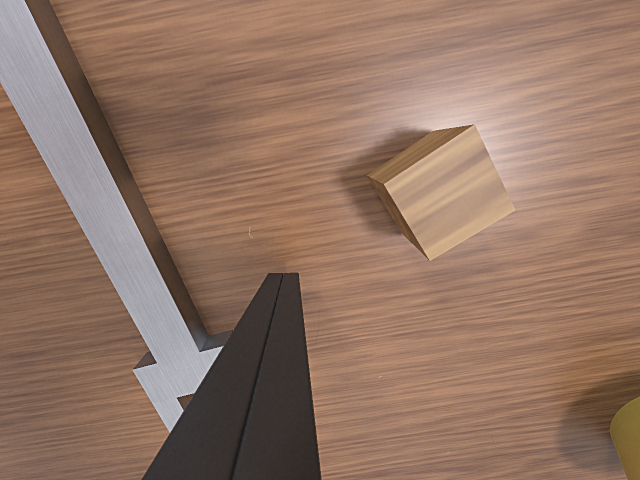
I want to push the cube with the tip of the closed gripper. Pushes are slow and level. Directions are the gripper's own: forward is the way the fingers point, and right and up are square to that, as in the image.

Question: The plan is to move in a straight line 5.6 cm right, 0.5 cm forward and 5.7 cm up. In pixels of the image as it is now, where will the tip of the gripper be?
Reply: (410, 157)

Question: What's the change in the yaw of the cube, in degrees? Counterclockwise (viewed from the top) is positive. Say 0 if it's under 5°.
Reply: -46

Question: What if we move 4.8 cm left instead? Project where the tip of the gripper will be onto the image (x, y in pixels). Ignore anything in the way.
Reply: (184, 281)
